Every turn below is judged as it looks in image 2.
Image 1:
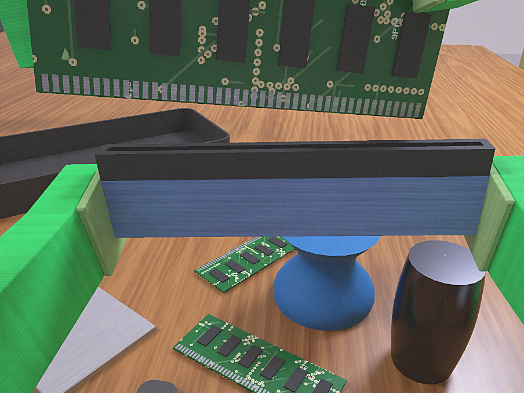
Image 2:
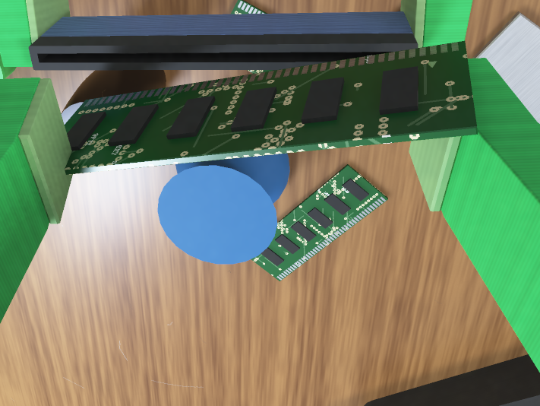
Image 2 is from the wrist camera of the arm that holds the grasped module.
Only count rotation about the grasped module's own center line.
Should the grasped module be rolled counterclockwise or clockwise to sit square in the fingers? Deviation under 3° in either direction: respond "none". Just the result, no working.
Clockwise
